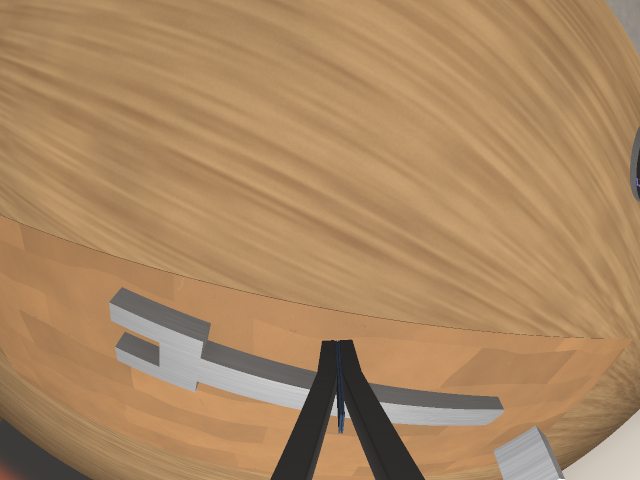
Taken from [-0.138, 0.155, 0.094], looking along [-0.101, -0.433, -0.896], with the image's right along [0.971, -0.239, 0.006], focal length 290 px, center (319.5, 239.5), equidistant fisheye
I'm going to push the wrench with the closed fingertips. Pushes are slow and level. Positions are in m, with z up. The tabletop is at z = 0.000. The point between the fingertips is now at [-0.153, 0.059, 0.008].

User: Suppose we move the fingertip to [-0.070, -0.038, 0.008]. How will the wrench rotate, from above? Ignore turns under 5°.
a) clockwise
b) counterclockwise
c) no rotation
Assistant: c

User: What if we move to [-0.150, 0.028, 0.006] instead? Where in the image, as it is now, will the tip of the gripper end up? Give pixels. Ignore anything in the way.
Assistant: [354, 384]
